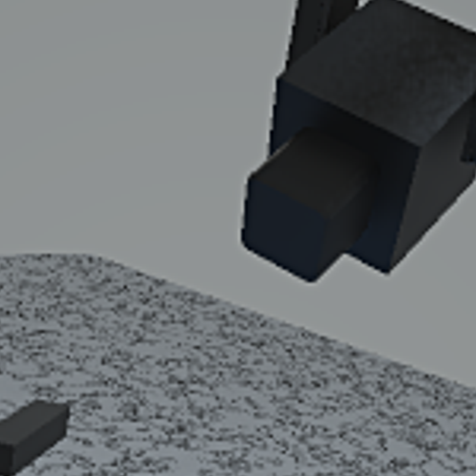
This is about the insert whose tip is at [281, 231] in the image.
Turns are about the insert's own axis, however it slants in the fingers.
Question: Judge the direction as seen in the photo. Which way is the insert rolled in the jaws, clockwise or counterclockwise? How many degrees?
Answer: clockwise, 15 deg
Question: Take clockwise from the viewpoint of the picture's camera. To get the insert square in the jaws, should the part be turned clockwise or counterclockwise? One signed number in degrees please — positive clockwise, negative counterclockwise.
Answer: -15
